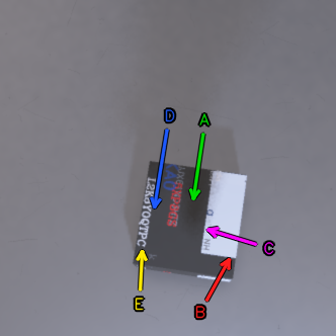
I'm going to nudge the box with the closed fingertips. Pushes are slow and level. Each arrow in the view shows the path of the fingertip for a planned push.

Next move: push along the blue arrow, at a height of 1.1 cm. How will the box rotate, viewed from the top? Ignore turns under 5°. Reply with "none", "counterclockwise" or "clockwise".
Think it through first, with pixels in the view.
The push goes from (166, 130) to (154, 207).
In the view, it goes mostly down.
The center of mass is at (190, 222).
The push's line passes left of the center of mass.
Pushing down, left of the center of mass, turns it counterclockwise.
Answer: counterclockwise
